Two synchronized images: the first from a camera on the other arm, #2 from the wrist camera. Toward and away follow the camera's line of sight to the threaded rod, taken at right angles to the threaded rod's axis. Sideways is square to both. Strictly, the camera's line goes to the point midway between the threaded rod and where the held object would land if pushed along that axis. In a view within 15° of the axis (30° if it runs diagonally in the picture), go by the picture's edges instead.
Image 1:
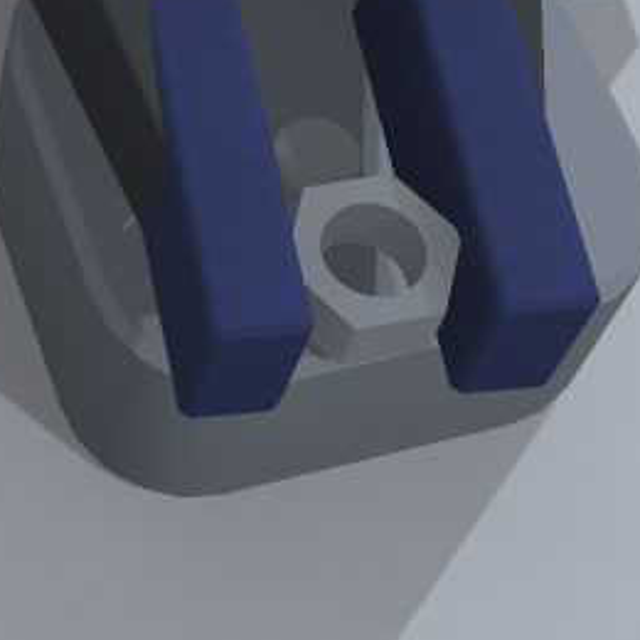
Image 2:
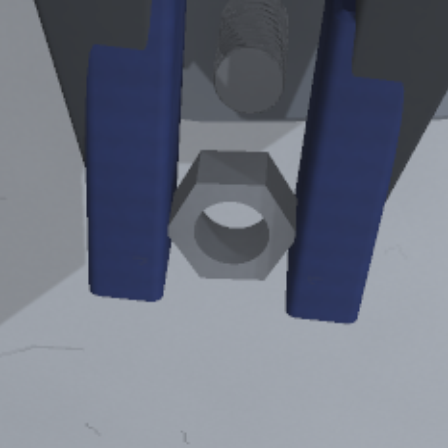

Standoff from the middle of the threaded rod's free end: 1.4 mm
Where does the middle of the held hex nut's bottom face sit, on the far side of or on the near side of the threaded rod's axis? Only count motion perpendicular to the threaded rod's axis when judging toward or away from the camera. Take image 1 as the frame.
Near side
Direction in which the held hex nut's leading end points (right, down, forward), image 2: [0.05, -0.75, 0.66]
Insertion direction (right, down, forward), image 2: [0.05, -0.76, 0.64]
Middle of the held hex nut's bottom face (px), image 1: x=356, y=289
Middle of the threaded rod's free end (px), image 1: x=317, y=154
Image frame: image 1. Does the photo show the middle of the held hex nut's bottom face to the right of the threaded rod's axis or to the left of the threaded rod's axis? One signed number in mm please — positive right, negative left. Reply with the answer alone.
5.3
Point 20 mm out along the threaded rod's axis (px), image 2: x=232, y=239
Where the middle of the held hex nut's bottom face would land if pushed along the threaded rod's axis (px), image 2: x=236, y=188
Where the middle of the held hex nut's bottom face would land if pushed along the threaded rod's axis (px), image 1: x=352, y=298
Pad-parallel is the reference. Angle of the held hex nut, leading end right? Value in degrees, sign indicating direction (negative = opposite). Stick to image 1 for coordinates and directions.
0
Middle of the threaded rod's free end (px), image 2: x=248, y=82
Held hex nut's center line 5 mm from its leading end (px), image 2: x=231, y=233
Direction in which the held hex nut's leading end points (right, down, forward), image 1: [0.00, 0.57, 0.82]
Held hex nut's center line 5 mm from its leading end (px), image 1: x=373, y=250
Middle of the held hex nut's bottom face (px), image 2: x=235, y=197
